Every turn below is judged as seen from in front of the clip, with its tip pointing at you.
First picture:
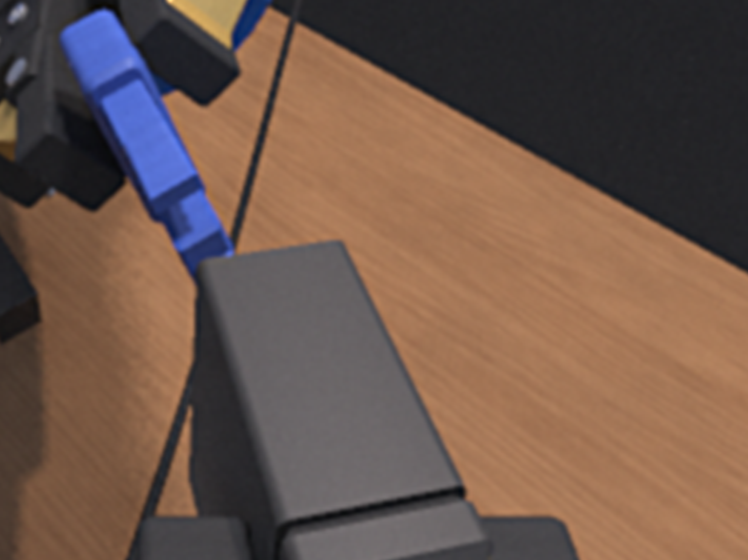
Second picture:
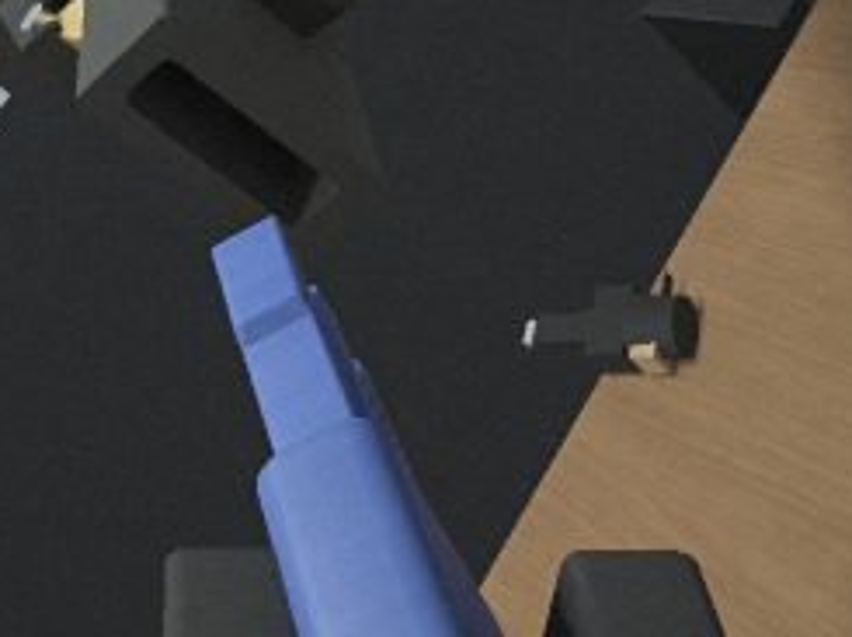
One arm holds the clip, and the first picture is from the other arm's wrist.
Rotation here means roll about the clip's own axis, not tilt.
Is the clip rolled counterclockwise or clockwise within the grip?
clockwise

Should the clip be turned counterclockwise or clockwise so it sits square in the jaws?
counterclockwise
